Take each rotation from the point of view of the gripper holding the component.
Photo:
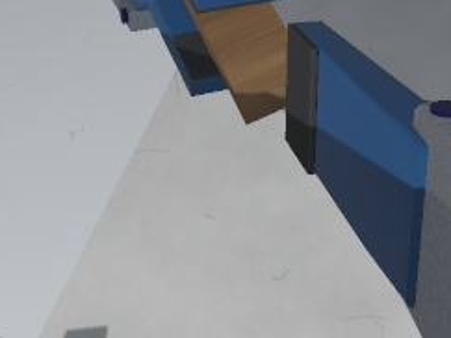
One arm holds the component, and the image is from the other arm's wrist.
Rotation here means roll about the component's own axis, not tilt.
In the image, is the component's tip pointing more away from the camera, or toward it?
toward

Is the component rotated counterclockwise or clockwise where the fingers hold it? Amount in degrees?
20° clockwise
